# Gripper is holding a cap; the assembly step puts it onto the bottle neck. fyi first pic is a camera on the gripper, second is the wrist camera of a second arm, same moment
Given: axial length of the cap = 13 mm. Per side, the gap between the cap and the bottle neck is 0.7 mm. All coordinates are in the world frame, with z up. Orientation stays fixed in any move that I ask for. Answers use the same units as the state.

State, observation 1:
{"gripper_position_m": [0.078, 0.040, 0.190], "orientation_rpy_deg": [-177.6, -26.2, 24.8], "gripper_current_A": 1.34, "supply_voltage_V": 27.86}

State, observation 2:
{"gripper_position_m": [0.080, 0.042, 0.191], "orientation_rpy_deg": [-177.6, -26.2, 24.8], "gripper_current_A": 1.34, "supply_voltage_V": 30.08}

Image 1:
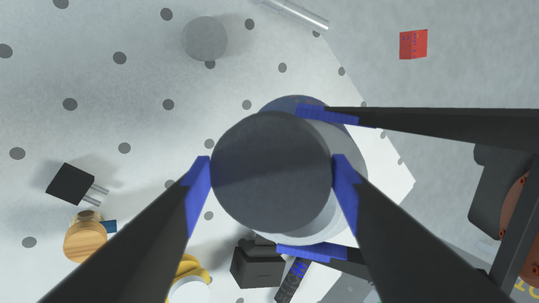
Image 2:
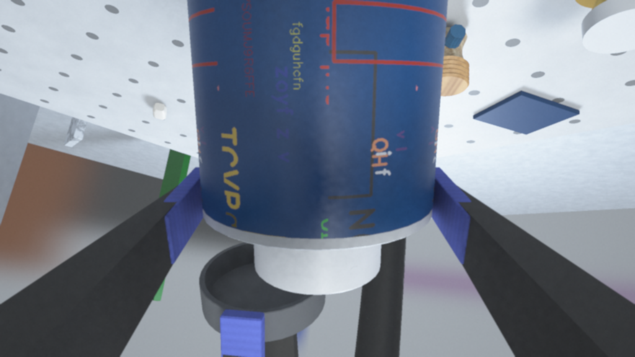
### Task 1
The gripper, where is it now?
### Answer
[0.080, 0.042, 0.191]
